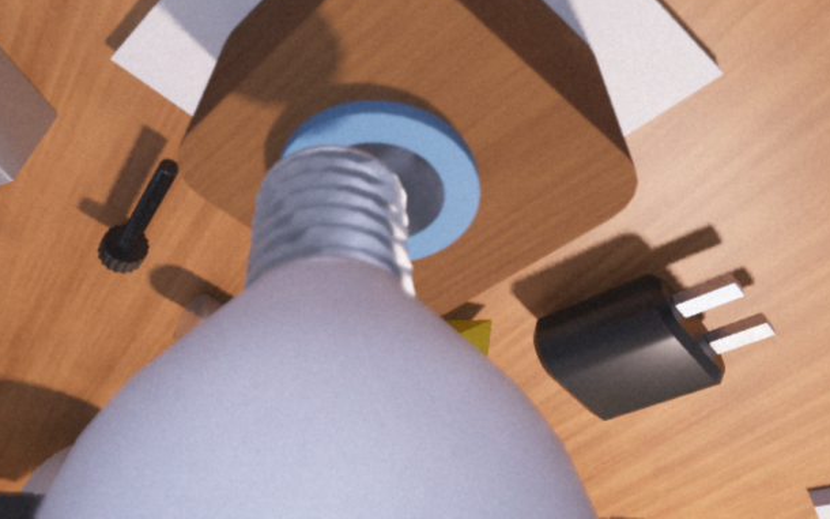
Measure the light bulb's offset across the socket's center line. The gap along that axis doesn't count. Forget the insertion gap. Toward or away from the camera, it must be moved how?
Away from the camera
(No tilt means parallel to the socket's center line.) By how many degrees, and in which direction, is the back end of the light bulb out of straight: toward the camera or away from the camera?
2°, toward the camera
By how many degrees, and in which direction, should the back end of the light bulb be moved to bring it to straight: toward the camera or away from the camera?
2°, away from the camera
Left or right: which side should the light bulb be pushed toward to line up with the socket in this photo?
right
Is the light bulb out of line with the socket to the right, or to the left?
left
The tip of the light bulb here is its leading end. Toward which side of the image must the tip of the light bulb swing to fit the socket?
Right
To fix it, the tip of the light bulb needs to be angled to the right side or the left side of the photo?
It needs to be angled to the right side.
